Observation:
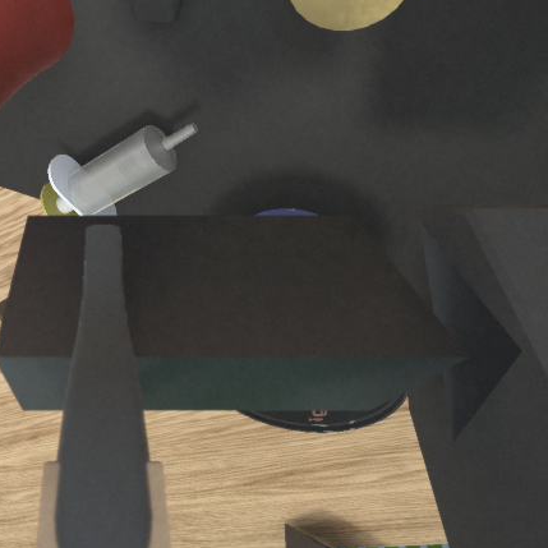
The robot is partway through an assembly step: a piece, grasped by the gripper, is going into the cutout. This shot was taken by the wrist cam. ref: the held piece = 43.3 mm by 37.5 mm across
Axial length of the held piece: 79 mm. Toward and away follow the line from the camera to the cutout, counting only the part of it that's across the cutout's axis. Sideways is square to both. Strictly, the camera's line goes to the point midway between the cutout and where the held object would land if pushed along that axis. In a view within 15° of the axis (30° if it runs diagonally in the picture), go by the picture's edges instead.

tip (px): (389, 322)
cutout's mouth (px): (458, 332)
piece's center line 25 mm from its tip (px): (271, 322)
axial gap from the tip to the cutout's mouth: 11 mm
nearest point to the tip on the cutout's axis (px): (398, 330)
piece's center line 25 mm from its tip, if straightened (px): (266, 317)
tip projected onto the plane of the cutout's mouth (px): (445, 324)
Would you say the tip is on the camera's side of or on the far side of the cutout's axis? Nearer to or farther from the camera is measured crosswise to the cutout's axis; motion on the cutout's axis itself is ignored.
far side
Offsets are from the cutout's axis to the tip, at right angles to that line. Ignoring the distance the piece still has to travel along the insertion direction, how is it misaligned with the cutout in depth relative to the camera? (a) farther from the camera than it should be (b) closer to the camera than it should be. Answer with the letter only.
a
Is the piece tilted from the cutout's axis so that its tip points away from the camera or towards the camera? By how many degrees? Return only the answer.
13 degrees away
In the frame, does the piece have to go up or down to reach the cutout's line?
It has to go down in the frame.
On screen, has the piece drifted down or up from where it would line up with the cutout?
Up
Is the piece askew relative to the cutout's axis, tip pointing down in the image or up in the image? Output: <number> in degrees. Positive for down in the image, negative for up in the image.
-2
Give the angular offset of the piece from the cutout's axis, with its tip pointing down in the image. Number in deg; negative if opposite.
-2
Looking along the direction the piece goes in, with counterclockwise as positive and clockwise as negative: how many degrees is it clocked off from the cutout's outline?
-7°
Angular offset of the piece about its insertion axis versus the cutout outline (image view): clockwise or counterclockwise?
clockwise
